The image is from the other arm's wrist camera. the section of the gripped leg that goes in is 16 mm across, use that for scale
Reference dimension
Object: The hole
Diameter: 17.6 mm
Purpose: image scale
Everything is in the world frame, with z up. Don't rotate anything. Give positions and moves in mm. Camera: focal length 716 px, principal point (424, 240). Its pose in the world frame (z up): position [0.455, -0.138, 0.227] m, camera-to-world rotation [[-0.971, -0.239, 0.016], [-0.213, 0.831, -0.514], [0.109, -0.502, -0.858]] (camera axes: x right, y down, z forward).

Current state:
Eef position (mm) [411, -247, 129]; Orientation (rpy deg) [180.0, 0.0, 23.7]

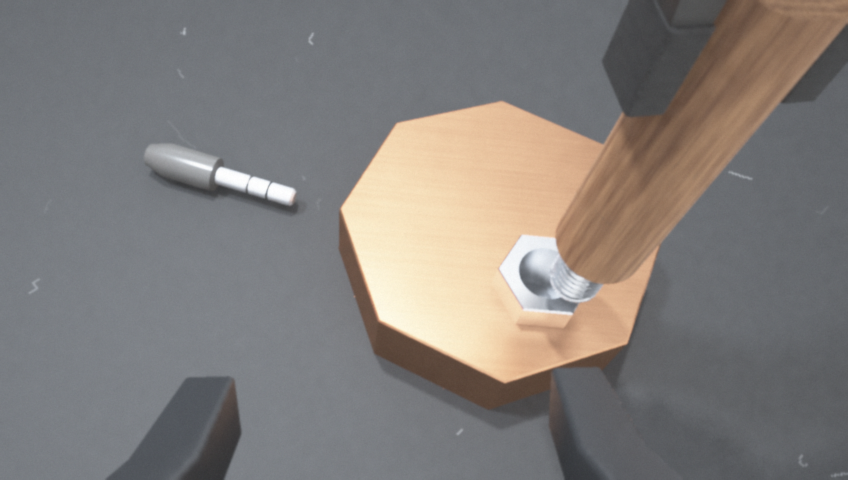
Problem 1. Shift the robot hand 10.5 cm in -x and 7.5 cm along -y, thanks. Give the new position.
[306, -322, 129]
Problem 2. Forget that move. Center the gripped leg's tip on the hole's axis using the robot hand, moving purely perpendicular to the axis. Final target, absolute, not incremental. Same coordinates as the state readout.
[419, -249, 129]
